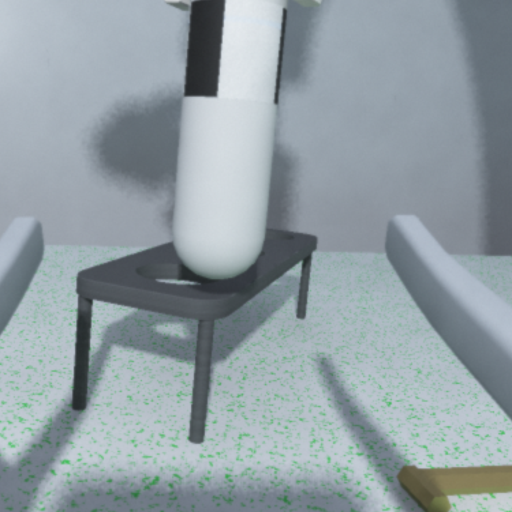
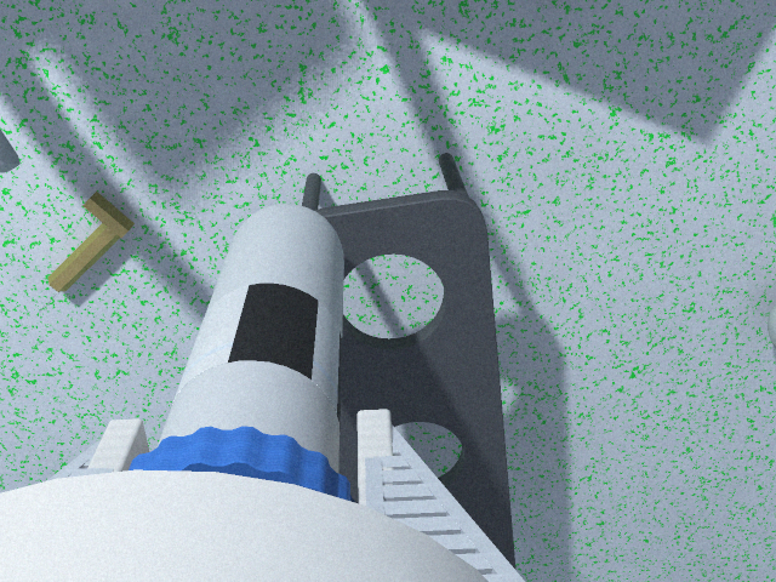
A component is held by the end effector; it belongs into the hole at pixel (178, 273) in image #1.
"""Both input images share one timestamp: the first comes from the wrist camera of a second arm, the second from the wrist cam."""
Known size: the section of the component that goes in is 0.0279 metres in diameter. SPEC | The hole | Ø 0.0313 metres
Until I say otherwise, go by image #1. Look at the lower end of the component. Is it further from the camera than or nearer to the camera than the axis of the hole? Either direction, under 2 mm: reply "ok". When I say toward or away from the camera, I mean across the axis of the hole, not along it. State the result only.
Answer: Nearer
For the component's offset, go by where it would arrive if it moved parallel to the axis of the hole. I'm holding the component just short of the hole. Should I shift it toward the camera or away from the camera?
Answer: I should shift it away from the camera.
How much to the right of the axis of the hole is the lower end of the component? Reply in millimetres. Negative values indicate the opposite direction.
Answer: 12
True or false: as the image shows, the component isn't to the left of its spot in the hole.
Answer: True
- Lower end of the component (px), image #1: (214, 277)
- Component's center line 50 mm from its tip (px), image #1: (229, 110)
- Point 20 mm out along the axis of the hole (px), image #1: (183, 218)
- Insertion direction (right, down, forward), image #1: [-0.08, 0.99, 0.13]
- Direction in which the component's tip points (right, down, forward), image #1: [-0.08, 0.99, 0.13]
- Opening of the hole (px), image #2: (391, 303)
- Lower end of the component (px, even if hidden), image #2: (291, 238)
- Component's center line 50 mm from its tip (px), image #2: (272, 338)
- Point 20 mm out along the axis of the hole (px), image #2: (395, 340)
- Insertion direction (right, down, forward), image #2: [-0.04, -0.47, 0.88]
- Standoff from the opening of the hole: 8 mm
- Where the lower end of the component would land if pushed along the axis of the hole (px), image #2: (293, 227)
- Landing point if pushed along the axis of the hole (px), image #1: (212, 301)
